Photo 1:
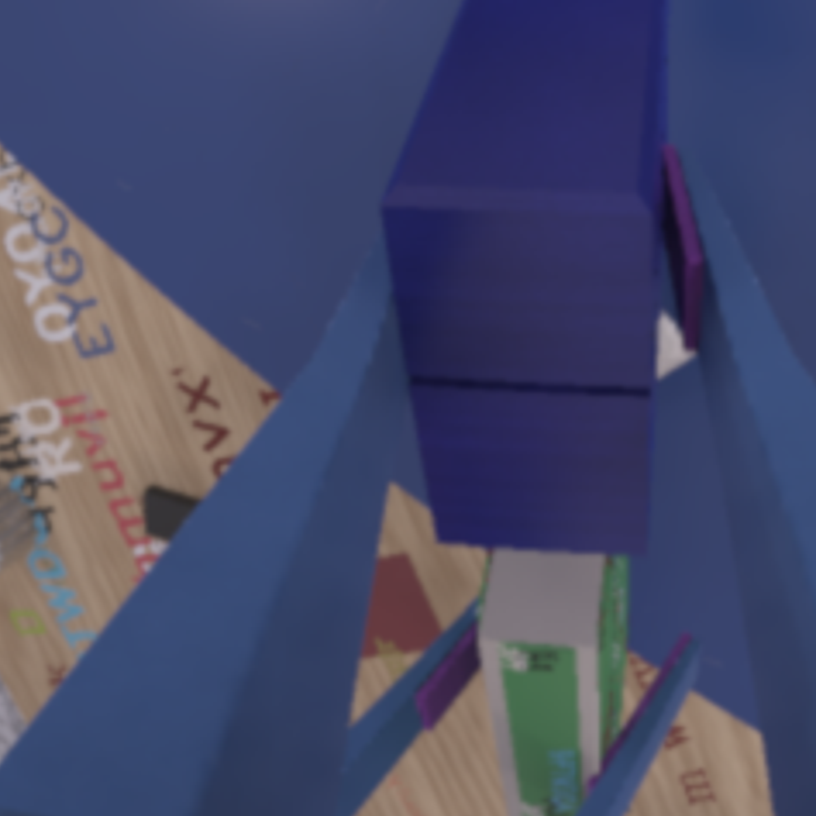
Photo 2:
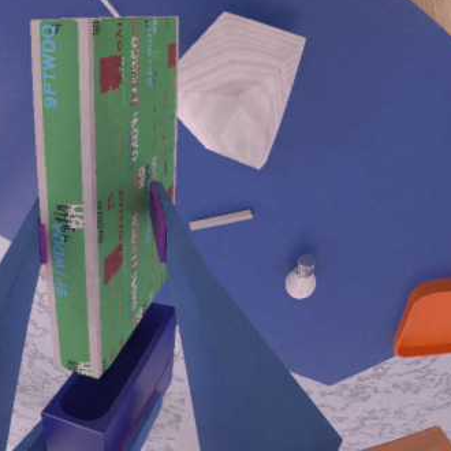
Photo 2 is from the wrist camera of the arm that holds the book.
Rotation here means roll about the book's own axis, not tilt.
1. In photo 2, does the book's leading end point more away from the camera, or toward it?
away
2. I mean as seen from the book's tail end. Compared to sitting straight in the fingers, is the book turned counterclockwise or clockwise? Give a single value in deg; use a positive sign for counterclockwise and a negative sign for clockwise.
-25
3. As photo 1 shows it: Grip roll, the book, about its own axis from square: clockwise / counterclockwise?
counterclockwise
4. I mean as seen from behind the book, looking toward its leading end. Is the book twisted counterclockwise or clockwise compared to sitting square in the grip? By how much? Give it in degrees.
clockwise, 25°
